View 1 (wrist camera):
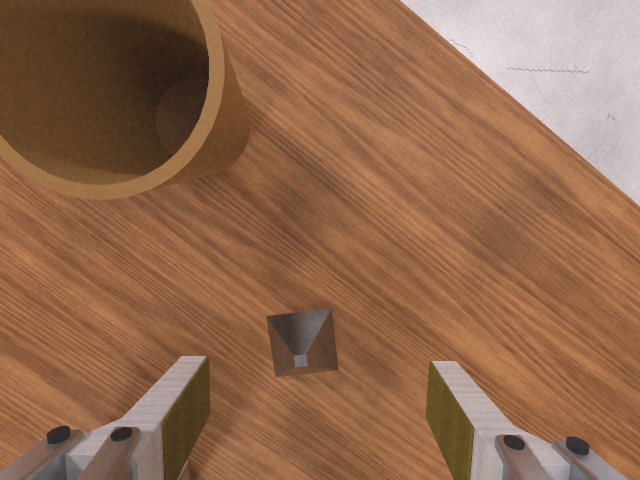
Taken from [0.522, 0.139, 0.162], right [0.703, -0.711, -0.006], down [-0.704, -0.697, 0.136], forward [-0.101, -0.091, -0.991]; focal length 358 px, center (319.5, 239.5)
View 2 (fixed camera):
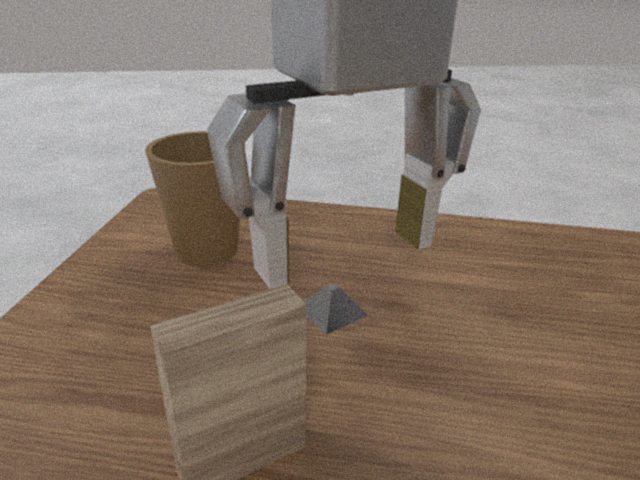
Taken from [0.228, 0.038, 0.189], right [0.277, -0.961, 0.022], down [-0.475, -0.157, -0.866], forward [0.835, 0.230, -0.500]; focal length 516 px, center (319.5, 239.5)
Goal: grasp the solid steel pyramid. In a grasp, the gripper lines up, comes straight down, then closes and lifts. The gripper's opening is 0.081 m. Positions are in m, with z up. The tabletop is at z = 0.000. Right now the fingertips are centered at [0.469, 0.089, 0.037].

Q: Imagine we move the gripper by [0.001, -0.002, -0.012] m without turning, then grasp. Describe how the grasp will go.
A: The fingers miss it, and close on air.
